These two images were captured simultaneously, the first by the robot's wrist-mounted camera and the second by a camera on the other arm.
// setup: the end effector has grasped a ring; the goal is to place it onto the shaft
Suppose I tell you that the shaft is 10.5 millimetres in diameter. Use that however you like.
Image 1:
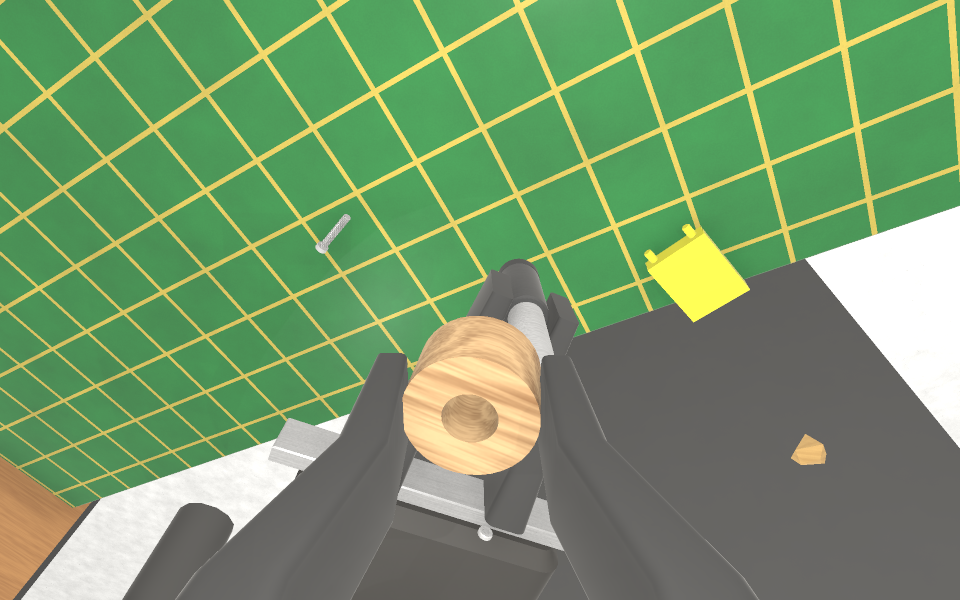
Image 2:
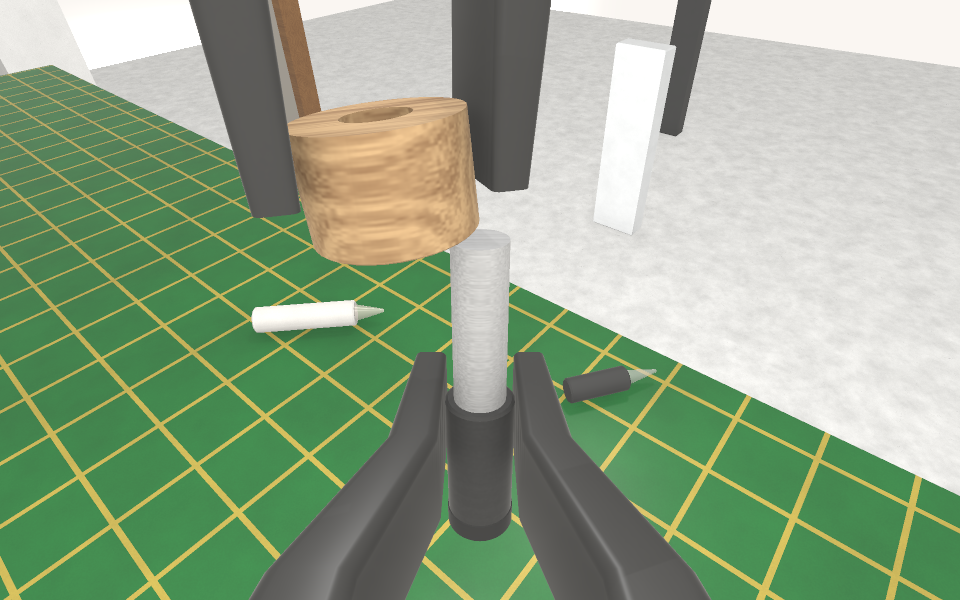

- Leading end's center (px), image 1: (480, 370)
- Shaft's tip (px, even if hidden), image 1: (537, 378)
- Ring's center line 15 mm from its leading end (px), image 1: (471, 408)
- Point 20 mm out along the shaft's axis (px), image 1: (547, 431)
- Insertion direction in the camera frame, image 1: [0.00, -0.39, 0.92]
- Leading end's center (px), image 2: (397, 229)
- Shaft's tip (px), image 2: (479, 239)
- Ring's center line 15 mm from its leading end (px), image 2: (380, 138)
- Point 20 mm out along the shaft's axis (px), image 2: (479, 116)
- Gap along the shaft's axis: 2.3 mm
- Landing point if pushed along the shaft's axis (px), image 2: (398, 242)
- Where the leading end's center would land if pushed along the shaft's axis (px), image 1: (480, 365)

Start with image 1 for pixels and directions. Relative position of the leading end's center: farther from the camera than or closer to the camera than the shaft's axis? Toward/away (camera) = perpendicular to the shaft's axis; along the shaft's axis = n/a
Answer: Closer

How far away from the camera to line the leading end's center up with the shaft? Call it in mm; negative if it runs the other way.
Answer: 5.0

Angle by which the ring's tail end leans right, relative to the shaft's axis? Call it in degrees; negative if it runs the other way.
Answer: -6.3

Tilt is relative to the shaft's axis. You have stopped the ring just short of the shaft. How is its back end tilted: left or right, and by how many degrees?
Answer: Left, 6.3°

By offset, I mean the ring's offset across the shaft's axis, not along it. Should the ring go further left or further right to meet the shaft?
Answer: right

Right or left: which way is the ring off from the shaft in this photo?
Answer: It's off to the left.

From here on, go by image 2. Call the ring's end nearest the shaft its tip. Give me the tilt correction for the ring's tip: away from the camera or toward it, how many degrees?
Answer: Toward the camera, 2.1°

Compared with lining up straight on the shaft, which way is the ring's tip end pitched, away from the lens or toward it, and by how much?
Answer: Away from the lens, 2.1°

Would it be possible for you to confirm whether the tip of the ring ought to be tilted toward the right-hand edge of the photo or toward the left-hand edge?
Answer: It ought to be tilted toward the left-hand edge.

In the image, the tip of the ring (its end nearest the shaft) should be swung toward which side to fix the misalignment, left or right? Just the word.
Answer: left
